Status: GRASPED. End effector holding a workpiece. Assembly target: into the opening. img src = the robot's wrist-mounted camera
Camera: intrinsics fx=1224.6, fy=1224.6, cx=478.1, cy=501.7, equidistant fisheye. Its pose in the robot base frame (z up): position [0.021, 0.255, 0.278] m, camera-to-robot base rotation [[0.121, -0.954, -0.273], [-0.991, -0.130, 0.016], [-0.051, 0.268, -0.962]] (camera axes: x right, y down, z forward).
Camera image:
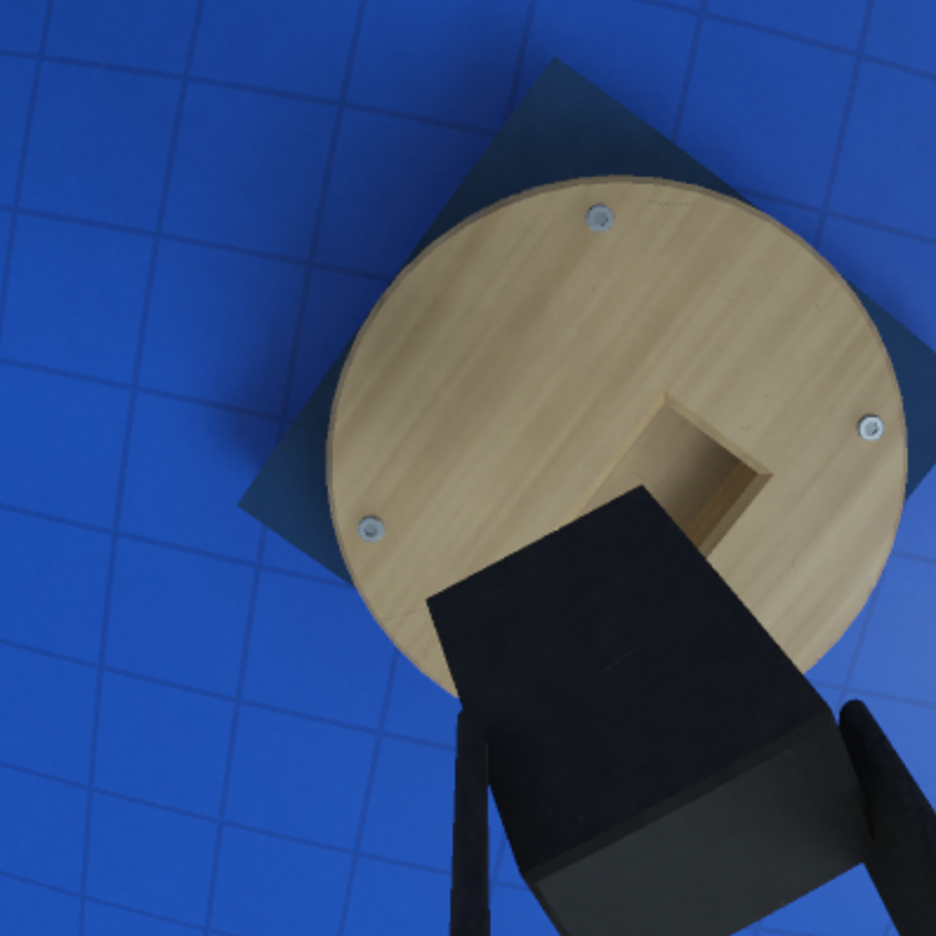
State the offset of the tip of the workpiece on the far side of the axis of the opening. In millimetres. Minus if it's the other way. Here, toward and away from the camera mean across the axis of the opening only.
-8
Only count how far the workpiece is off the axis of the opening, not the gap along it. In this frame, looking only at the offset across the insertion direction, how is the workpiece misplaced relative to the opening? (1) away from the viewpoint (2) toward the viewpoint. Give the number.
2
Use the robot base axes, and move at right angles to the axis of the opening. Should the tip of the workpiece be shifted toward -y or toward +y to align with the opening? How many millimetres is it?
19 mm -y
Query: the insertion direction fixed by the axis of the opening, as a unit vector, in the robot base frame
[0.00, 0.00, -1.00]
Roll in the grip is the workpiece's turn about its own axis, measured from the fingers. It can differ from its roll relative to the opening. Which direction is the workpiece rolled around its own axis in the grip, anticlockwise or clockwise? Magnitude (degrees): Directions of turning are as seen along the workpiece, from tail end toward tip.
26° anticlockwise
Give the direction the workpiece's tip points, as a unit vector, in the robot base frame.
[0.09, 0.25, -0.96]
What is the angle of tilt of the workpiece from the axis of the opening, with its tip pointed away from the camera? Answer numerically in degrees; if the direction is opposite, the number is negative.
-10
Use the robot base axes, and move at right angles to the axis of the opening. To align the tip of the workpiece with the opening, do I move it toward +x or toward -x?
-x
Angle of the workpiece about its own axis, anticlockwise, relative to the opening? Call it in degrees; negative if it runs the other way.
-28
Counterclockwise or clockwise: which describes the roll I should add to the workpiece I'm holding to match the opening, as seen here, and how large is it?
Counterclockwise, 28°.
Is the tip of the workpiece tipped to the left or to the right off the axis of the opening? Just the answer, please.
left
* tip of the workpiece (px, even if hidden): (563, 598)
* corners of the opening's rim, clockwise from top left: (665, 404), (760, 475), (646, 616), (552, 550)
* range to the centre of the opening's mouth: 23.8 cm
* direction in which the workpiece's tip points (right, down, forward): [-0.19, -0.37, 0.91]
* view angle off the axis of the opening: 17°
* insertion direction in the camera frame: [0.05, -0.27, 0.96]
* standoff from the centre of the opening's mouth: 60 mm
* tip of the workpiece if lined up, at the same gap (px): (691, 625)
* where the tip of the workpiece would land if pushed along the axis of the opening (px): (558, 491)
